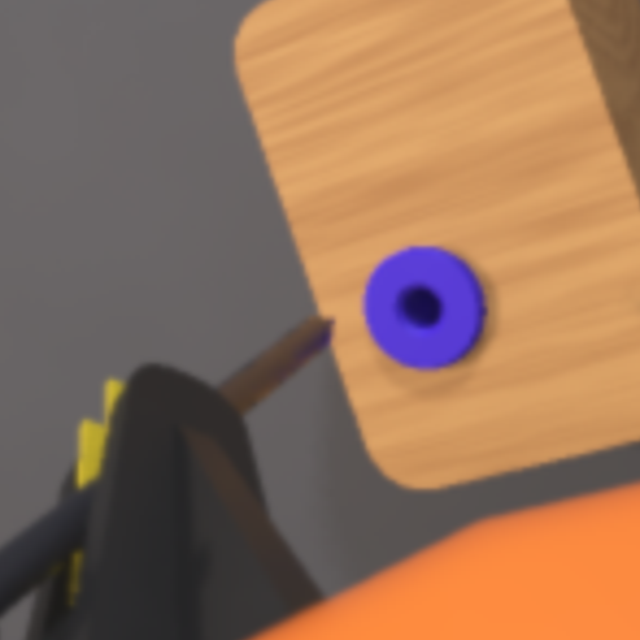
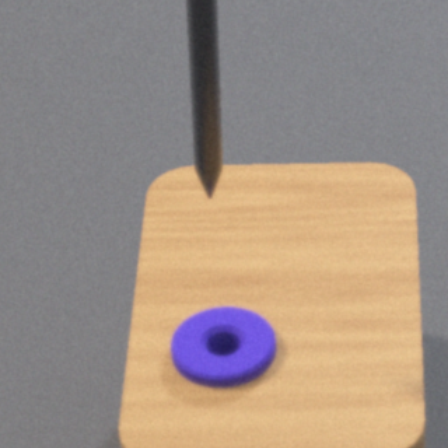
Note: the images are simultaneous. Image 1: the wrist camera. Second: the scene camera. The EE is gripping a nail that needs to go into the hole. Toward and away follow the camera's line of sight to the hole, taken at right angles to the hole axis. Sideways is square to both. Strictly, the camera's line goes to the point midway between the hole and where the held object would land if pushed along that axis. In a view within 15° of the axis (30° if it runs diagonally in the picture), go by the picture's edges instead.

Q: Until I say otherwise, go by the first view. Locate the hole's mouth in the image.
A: (420,309)

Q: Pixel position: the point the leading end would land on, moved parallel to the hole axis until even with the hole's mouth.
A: (412,285)

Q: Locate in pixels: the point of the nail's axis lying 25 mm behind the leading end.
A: (235,396)

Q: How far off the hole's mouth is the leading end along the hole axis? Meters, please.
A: 0.0215 m

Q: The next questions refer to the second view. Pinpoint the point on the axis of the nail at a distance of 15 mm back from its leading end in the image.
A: (206,105)

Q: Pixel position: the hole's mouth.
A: (222,340)

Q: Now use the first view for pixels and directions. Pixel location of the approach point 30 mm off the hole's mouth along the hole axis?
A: (304,366)

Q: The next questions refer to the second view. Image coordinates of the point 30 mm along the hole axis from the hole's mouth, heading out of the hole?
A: (201,157)

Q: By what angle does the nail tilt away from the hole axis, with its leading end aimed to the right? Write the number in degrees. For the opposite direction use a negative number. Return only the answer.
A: -3

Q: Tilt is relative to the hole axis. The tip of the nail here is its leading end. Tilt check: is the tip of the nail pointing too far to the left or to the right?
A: left

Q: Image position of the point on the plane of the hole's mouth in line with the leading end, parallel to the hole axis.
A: (224,325)

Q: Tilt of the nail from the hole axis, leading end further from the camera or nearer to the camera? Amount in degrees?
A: 6° further

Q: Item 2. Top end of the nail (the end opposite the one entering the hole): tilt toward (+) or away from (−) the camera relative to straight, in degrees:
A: 6°

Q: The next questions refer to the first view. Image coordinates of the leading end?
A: (332,320)

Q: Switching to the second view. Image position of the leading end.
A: (210,197)

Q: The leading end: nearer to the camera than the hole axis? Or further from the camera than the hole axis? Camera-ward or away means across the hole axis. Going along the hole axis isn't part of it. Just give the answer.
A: Further

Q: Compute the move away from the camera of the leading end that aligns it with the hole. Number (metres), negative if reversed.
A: -0.0028
